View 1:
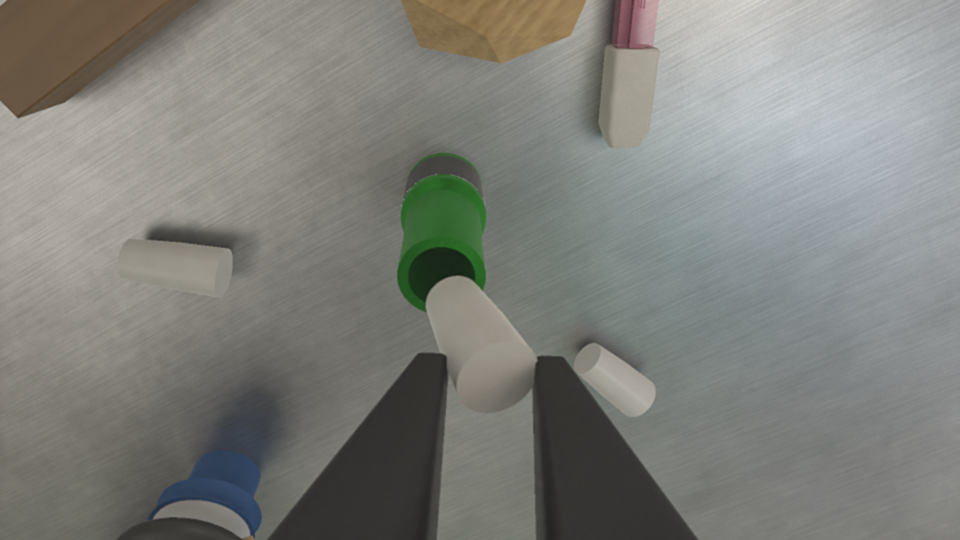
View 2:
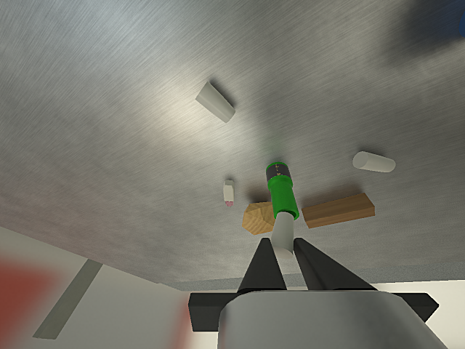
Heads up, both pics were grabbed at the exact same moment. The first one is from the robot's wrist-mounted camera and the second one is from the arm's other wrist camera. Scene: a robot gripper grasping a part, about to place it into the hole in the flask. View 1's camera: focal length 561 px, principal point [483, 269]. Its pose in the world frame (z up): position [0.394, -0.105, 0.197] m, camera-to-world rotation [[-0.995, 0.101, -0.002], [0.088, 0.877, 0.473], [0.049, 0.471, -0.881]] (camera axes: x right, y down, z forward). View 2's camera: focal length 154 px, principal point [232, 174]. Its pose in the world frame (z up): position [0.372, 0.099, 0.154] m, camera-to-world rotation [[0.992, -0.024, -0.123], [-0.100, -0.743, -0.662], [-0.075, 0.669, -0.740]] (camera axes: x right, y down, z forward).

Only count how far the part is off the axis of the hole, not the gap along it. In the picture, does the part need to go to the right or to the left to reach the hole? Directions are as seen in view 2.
It needs to go to the right.

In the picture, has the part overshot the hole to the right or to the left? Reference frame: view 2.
It has overshot to the left.

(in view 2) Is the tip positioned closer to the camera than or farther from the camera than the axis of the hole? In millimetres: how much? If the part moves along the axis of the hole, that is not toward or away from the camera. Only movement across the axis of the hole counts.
5.5 mm closer

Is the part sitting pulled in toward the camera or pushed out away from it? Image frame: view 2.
Pulled in toward the camera, 5.5 mm.

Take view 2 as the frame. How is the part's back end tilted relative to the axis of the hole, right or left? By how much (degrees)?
16° left

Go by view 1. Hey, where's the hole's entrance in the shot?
[441, 277]

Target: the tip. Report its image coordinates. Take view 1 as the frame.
[453, 301]

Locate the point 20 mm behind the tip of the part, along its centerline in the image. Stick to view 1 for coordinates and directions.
[478, 343]

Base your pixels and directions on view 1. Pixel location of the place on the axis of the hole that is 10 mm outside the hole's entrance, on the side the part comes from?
[441, 296]

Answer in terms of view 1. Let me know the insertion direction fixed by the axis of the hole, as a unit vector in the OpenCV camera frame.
[-0.05, -0.47, 0.88]

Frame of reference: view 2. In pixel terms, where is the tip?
[285, 216]

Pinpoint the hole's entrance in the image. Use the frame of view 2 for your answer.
[286, 215]

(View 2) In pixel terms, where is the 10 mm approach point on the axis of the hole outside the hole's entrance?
[288, 225]

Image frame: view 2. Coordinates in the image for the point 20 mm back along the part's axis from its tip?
[282, 236]

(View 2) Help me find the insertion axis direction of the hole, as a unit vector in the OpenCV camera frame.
[0.07, -0.67, 0.74]

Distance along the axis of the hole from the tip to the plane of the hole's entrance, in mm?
4.6 mm

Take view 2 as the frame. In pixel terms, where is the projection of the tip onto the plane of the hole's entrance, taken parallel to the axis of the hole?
[284, 212]

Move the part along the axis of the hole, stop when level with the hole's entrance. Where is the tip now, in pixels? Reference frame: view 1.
[453, 292]
